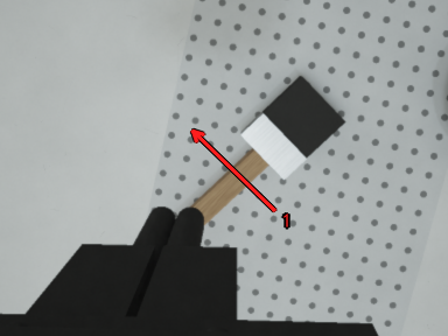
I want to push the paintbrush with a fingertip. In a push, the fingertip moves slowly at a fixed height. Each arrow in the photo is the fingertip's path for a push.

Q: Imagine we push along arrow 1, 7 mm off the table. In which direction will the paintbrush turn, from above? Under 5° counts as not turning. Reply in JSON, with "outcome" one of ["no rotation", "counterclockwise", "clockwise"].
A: {"outcome": "clockwise"}
